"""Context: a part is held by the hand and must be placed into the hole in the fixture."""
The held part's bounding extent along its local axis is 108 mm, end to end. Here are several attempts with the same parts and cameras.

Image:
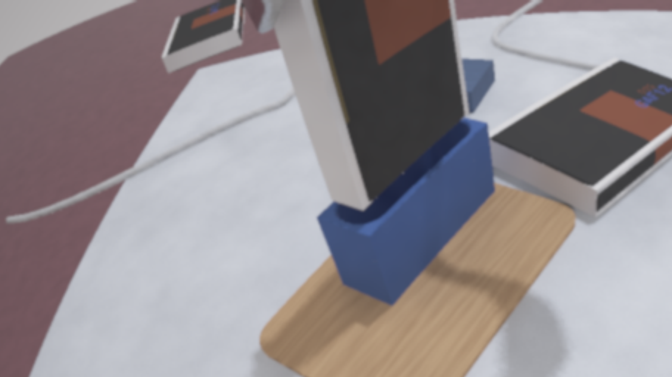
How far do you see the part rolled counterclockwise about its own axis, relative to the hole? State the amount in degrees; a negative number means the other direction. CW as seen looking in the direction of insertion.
0.0
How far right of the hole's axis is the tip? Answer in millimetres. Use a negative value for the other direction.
1
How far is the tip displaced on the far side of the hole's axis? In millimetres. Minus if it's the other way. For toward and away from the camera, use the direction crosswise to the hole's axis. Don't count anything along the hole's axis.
-1
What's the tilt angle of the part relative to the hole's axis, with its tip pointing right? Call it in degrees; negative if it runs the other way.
0.2
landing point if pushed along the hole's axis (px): (407, 165)

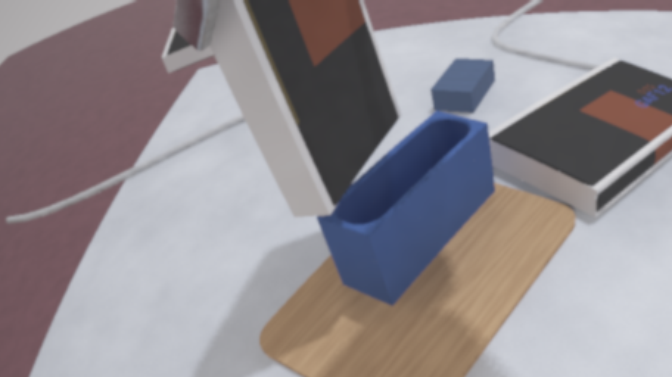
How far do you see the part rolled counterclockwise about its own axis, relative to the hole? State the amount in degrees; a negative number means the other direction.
17.0
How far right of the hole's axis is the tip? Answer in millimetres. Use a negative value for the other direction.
-20
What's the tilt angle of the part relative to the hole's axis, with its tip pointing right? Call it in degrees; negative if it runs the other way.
5.6
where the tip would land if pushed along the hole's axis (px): (356, 176)

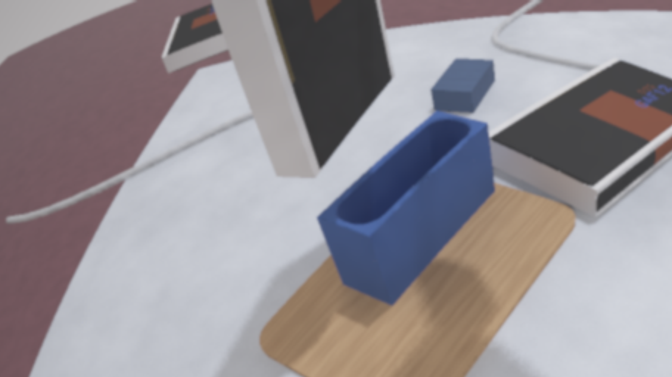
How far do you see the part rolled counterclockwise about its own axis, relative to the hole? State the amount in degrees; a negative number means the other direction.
15.7
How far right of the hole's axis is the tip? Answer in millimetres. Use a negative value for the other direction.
-20
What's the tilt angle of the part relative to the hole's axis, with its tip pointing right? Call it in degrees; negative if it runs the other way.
0.0
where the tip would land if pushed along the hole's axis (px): (356, 175)

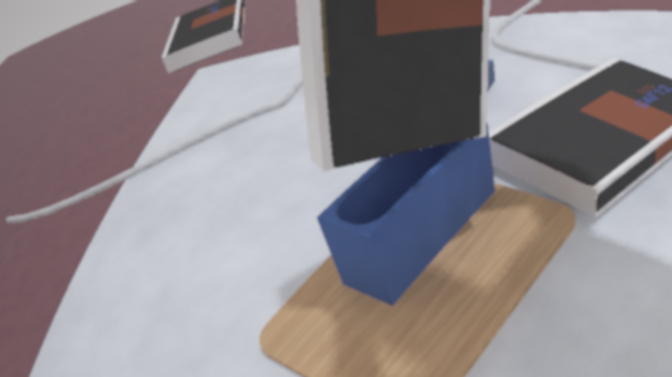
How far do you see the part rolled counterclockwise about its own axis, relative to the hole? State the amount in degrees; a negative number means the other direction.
-25.1
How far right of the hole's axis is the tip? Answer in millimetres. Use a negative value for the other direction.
0
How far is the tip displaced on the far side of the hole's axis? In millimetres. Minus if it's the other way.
0
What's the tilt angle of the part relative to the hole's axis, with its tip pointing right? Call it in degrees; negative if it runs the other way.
-9.3
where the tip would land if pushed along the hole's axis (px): (406, 164)
